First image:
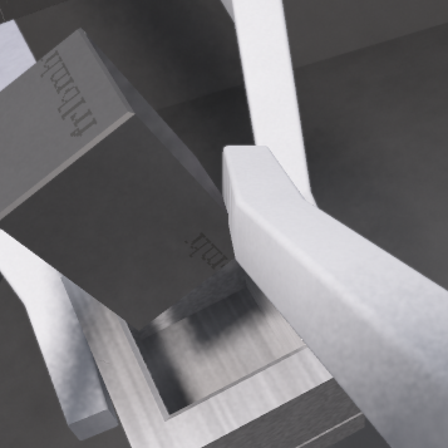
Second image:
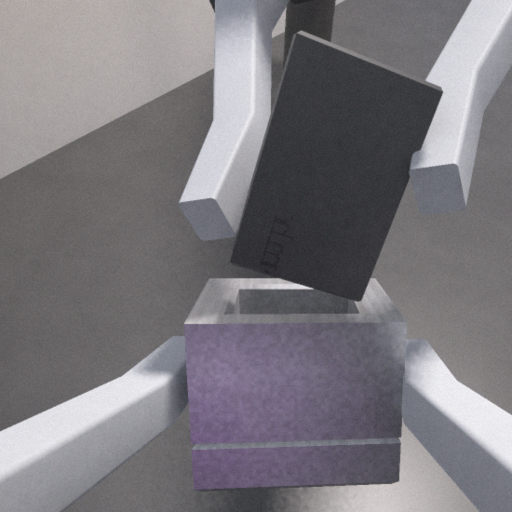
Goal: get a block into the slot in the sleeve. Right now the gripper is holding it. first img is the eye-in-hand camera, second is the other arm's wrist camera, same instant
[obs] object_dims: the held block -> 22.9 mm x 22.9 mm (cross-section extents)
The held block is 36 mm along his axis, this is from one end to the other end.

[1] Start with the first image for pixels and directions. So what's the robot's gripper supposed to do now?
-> Swing the block's back end 19° right and 6° closer to the camera, pivoting on its leading end. Move the block 1.5 mm right and 10.4 mm closer to the camera. Then slide it straight in.
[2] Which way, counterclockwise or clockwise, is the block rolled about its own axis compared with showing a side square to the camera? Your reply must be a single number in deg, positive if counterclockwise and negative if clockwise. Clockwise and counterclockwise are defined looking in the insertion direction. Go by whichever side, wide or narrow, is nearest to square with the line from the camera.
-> -13
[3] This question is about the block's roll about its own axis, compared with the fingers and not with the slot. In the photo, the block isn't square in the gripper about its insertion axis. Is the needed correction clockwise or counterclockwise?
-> Clockwise
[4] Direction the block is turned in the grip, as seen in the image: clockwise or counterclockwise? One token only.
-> counterclockwise
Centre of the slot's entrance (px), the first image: (203, 315)
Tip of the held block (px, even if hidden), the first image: (170, 240)
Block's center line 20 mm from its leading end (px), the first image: (104, 179)
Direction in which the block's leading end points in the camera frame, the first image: [0.48, 0.54, 0.69]
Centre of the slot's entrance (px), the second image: (295, 297)
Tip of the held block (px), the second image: (295, 262)
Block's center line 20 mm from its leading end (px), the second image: (330, 156)
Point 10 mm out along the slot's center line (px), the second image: (295, 248)
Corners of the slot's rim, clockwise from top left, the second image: (238, 284), (348, 284), (362, 312), (229, 313)
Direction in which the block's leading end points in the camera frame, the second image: [-0.34, 0.86, 0.38]
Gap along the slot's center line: 9.1 mm
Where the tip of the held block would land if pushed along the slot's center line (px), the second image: (295, 310)
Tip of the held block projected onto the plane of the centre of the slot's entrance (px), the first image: (179, 267)
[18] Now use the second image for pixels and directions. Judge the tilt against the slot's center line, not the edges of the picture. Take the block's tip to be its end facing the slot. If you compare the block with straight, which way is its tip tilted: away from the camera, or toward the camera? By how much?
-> Away from the camera, 9 degrees
